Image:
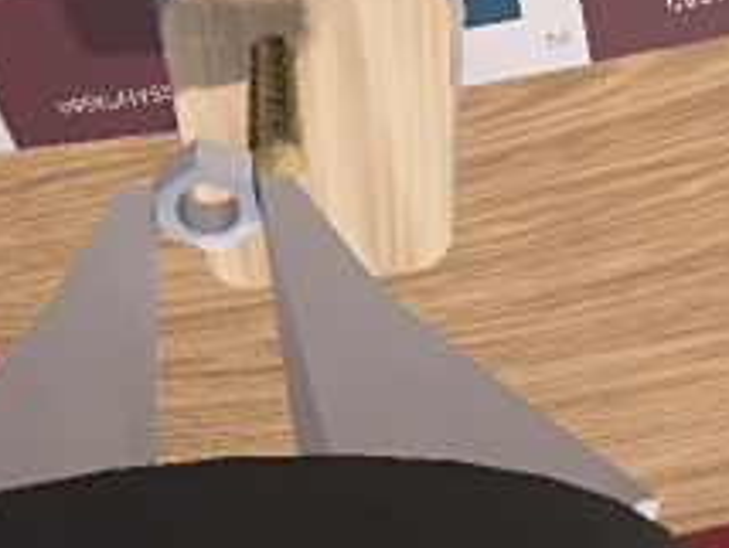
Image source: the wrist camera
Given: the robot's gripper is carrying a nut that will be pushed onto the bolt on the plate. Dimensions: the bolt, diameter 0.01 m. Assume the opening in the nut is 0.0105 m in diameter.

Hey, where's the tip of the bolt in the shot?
[275, 166]
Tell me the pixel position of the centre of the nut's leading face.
[209, 178]
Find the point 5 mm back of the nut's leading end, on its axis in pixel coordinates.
[208, 197]
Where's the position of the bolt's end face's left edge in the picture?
[247, 165]
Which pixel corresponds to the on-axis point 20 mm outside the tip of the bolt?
[278, 244]
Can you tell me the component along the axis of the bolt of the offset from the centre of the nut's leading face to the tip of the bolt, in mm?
1.5
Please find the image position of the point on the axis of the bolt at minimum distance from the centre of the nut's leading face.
[276, 171]
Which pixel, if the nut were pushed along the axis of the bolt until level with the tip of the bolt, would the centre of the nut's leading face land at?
[210, 173]
